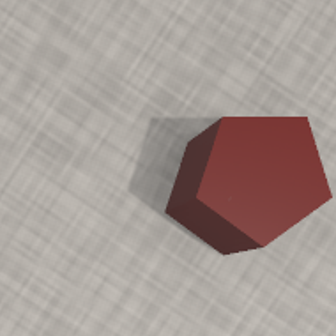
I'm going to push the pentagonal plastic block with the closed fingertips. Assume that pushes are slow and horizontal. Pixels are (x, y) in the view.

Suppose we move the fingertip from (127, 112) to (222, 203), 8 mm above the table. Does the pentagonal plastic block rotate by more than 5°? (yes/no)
yes
